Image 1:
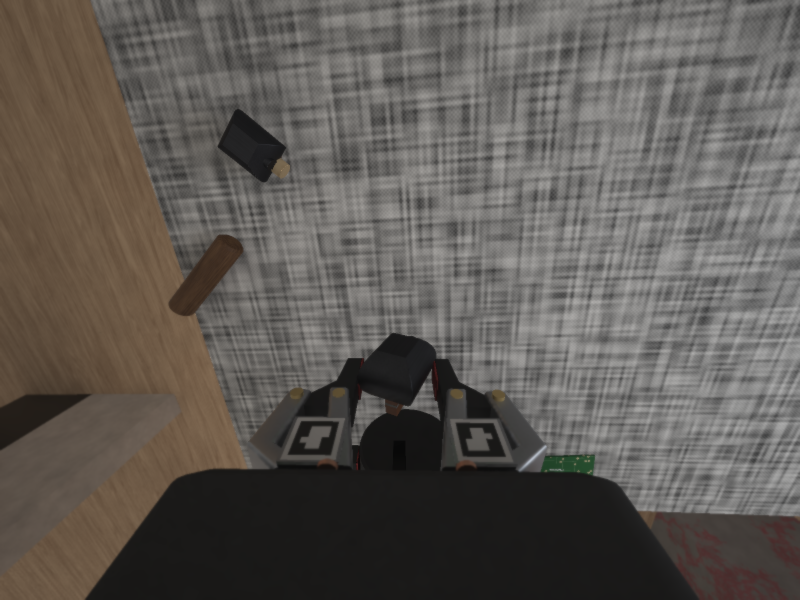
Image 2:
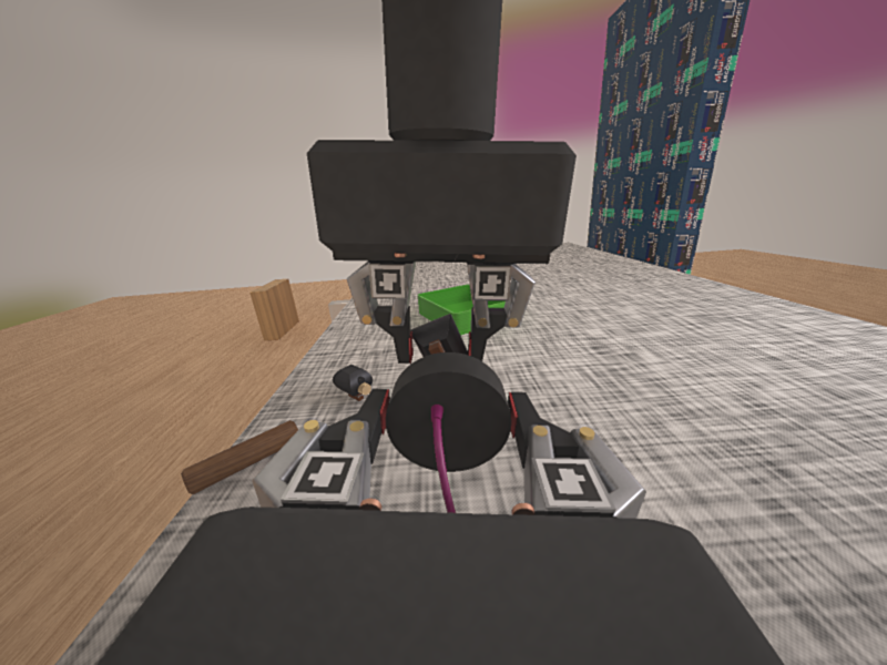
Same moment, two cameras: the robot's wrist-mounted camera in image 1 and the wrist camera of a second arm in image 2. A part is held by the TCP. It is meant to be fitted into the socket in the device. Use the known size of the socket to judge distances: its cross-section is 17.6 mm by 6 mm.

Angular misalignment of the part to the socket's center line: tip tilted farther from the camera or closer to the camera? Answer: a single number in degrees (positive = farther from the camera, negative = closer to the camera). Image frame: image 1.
0
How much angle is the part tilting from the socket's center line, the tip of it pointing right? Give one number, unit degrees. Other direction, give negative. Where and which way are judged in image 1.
1
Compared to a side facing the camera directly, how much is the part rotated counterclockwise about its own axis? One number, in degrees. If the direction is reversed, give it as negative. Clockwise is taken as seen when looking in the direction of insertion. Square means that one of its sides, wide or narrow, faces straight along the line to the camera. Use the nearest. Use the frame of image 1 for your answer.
-25
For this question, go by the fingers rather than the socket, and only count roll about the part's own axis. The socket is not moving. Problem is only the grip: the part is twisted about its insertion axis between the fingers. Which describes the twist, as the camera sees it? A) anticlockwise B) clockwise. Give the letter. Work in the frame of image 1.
B
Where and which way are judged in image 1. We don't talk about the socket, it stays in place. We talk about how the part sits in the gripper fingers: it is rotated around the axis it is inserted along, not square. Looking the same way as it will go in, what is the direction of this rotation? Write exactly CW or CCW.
CW
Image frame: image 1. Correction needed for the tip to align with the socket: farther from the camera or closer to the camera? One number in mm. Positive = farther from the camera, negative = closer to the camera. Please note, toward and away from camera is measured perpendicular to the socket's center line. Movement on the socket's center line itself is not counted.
-5
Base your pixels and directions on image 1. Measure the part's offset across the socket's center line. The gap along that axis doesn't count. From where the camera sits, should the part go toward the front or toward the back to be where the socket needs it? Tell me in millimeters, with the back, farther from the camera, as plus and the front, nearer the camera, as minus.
-5 mm
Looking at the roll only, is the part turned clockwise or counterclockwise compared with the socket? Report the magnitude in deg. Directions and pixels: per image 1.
24° clockwise
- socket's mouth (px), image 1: (399, 456)
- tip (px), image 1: (399, 402)
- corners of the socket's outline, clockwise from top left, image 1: (393, 440), (405, 440), (406, 473), (392, 473)
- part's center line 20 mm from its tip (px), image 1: (399, 365)
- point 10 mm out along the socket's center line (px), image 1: (399, 440)
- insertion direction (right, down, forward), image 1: [-0.01, 0.92, 0.40]
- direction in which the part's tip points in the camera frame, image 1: [0.01, 0.92, 0.40]
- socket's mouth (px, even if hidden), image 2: (438, 385)
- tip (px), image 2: (440, 361)
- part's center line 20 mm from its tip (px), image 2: (441, 344)
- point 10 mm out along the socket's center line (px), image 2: (439, 372)
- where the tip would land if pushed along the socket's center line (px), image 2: (438, 395)
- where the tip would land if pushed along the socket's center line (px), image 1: (398, 447)
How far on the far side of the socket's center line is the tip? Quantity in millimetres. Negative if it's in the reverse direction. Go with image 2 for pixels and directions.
5
